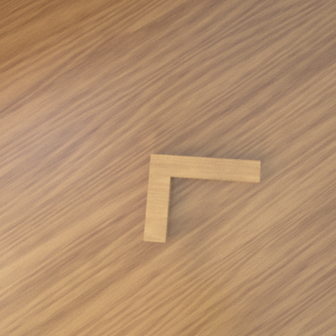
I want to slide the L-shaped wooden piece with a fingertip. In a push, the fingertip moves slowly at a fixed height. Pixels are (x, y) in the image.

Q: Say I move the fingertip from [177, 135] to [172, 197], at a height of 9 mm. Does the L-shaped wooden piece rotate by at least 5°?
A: Yes
